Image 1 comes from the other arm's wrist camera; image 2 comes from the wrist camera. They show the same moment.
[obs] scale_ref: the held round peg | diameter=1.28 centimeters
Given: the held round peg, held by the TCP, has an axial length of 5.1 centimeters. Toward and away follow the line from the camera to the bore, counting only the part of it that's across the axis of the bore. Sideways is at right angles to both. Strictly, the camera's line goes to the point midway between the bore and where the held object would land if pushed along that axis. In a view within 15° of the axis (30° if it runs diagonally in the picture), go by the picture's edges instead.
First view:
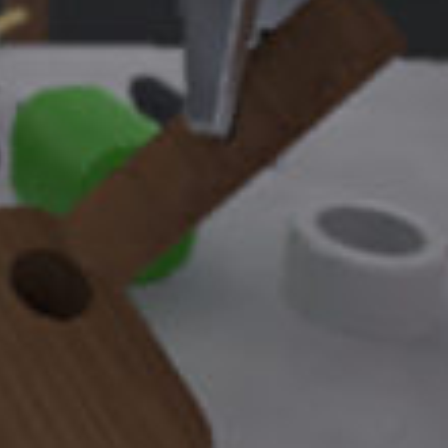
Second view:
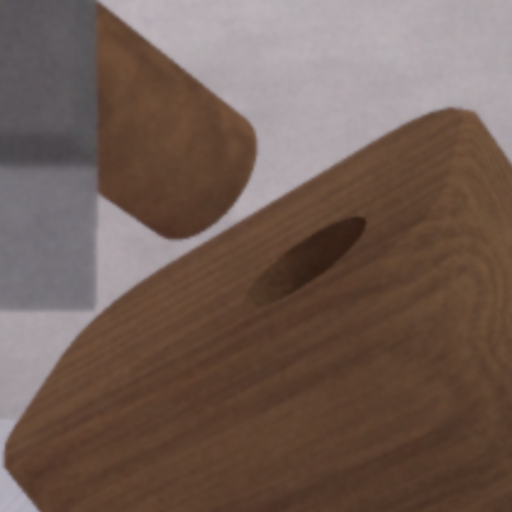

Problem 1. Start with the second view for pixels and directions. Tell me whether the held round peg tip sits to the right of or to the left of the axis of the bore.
left

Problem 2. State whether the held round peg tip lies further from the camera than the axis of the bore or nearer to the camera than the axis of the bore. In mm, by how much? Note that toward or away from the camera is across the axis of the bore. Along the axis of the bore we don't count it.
1.1 mm further

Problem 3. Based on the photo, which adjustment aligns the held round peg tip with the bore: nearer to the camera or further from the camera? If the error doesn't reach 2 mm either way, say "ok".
ok

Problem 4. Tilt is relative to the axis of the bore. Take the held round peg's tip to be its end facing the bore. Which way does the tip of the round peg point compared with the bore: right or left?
Right

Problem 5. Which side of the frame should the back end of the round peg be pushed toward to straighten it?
Right

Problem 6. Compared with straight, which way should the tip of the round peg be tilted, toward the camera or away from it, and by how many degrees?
Toward the camera, 28°

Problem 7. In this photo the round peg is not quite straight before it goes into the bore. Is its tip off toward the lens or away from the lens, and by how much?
Away from the lens, 28°

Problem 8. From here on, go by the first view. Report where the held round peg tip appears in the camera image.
(93, 251)

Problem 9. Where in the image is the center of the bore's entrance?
(51, 283)

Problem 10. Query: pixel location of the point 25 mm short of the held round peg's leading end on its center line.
(230, 133)

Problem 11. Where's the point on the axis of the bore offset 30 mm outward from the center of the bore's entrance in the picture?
(133, 144)

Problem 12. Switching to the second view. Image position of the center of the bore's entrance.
(304, 261)

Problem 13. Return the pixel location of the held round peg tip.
(200, 175)

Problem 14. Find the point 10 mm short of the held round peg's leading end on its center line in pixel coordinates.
(122, 118)

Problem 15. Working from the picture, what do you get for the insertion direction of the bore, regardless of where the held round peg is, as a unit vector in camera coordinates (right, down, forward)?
[0.60, 0.79, 0.15]

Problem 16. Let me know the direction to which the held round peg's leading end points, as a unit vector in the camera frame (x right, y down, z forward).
[0.70, 0.46, 0.55]

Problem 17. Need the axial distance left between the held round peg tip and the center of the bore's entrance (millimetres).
11.5

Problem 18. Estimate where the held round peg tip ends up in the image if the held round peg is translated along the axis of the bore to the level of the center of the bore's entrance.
(276, 278)

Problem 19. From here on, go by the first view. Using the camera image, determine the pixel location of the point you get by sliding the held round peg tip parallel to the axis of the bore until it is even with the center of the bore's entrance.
(63, 299)
